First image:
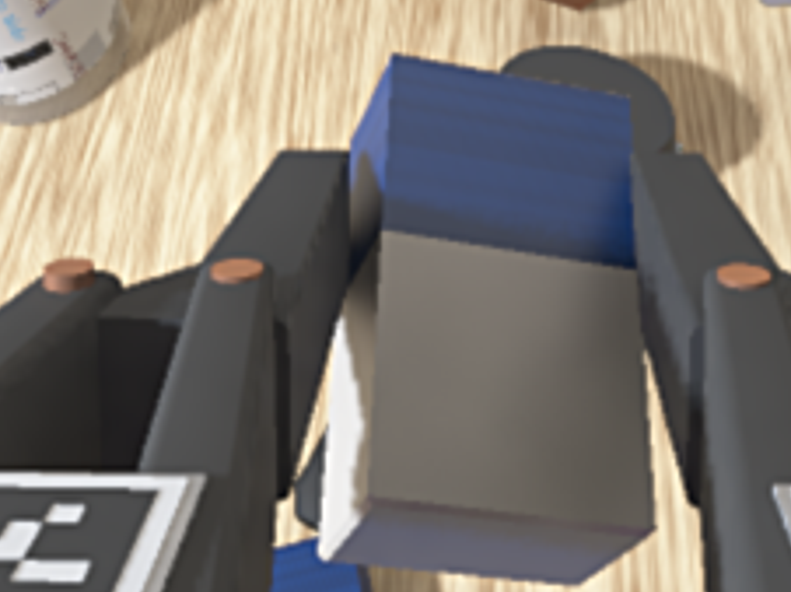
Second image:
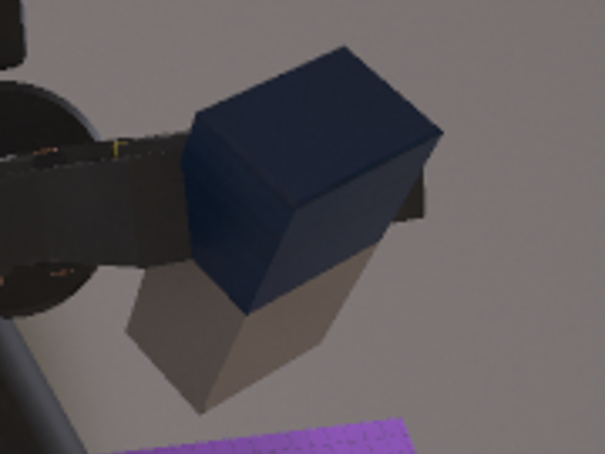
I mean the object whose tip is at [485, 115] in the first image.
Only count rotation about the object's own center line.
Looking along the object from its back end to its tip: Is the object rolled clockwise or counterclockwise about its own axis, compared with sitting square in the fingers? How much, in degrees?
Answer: clockwise, 18°
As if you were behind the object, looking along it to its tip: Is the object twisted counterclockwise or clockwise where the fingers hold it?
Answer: clockwise
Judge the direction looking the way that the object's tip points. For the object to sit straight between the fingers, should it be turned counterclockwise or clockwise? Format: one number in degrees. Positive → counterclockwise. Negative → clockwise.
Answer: 18
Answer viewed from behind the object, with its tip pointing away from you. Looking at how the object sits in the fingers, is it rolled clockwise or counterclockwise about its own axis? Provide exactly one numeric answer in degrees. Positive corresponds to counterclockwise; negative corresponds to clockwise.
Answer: -18
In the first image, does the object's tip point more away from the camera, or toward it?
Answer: away
